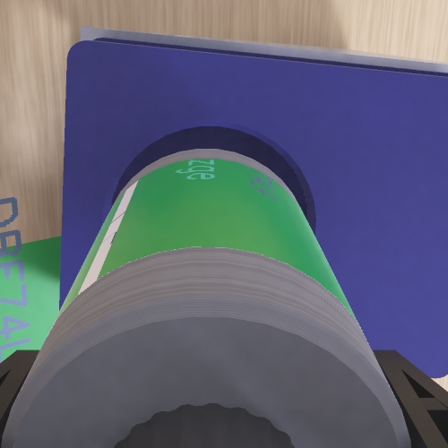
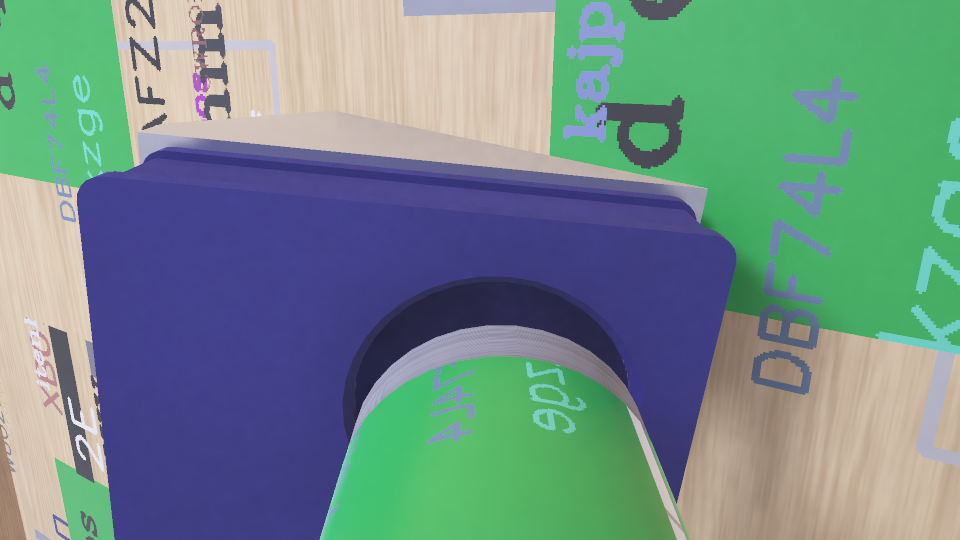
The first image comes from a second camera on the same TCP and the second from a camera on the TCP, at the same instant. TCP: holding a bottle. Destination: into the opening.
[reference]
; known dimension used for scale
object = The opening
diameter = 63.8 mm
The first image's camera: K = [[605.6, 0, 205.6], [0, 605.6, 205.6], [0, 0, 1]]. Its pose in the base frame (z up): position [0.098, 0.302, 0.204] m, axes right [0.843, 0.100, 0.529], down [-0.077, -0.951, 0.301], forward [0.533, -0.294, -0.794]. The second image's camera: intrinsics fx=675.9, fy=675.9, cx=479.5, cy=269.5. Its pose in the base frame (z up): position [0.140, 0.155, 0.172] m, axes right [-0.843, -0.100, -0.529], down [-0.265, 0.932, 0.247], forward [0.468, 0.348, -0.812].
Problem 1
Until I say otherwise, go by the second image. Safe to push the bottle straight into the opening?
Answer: Yes. It's lined up and straight, so guide it straight in.
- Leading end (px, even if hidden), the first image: [206, 246]
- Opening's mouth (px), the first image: [209, 227]
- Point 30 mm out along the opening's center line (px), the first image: [209, 263]
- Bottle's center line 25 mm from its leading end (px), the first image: [206, 281]
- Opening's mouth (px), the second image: [492, 415]
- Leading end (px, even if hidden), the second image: [498, 451]
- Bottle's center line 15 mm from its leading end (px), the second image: [500, 500]
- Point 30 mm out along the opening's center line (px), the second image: [495, 505]
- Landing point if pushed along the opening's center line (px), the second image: [496, 412]
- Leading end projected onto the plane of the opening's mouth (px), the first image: [206, 229]
